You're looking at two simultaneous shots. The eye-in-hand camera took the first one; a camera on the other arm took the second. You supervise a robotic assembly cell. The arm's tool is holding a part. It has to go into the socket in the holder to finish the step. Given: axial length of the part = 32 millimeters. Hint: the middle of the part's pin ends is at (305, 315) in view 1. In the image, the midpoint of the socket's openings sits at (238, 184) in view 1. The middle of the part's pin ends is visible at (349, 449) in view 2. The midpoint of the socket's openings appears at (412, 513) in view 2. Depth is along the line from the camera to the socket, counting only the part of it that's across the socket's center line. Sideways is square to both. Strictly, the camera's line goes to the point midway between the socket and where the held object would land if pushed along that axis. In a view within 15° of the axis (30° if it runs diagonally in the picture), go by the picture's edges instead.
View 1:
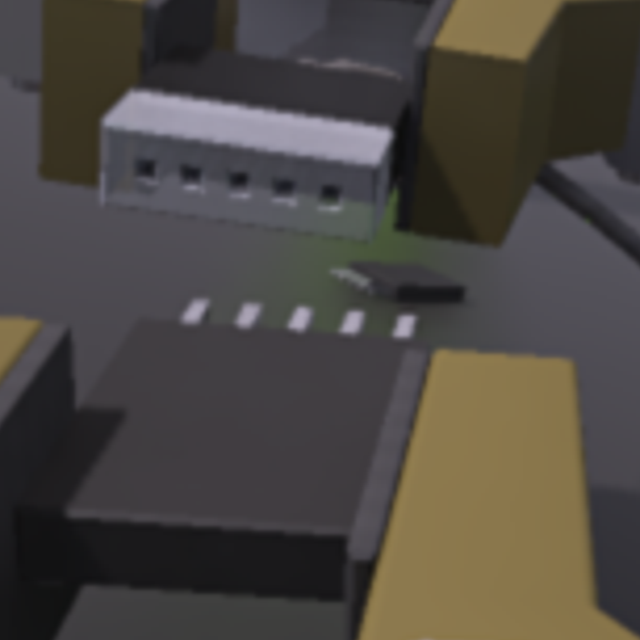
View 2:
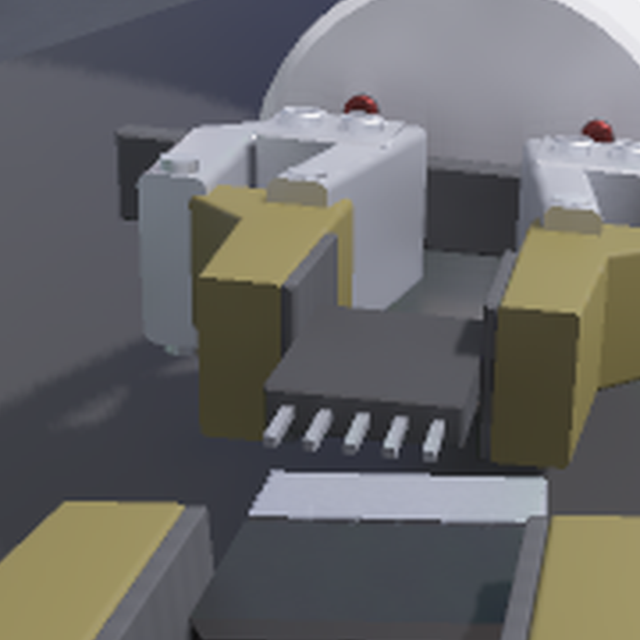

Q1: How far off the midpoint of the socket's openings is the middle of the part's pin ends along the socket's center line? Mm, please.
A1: 17.3 mm
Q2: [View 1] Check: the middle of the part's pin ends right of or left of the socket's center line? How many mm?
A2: Right, 8.6 mm
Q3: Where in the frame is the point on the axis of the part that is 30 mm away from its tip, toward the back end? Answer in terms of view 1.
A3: (204, 538)
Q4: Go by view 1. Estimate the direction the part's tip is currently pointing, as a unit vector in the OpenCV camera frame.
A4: [-0.01, -0.38, 0.92]
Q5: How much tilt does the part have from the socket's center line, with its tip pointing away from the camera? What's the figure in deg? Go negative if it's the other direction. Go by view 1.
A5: 0
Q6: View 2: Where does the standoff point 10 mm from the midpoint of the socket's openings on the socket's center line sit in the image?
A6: (430, 461)
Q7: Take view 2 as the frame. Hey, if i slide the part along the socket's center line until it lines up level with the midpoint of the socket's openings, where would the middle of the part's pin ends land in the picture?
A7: (307, 536)
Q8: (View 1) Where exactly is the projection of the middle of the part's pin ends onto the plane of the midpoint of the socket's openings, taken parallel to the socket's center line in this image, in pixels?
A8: (344, 227)
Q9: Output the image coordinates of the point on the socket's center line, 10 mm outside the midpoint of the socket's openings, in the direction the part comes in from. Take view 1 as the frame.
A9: (208, 229)
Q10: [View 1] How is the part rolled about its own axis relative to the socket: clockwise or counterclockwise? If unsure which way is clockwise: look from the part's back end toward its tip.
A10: Counterclockwise
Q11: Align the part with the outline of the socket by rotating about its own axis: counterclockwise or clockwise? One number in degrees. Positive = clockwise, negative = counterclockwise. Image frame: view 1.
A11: 4
